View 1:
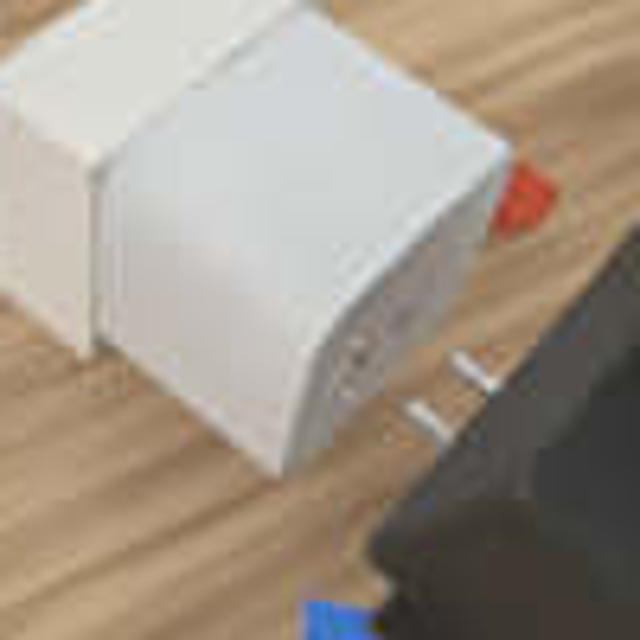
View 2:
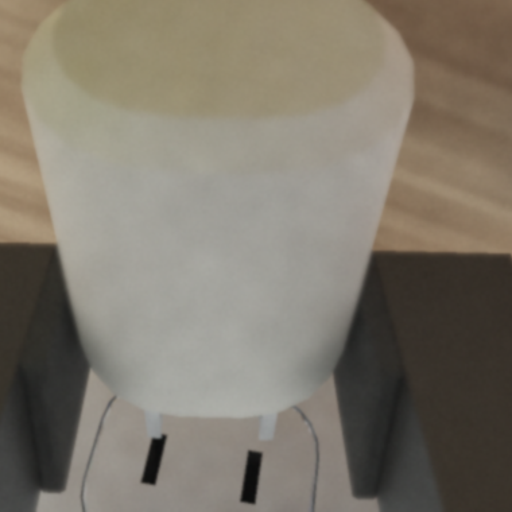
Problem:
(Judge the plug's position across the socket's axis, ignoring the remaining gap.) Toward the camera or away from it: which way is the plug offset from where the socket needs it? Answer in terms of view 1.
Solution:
Away
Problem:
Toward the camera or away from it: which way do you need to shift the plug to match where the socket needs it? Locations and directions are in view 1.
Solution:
Toward
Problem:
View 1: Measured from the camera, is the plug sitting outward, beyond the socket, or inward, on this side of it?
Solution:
Outward
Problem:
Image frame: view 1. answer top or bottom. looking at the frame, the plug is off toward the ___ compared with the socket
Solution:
bottom
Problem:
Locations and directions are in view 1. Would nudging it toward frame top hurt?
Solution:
No
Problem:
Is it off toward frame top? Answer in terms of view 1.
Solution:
No
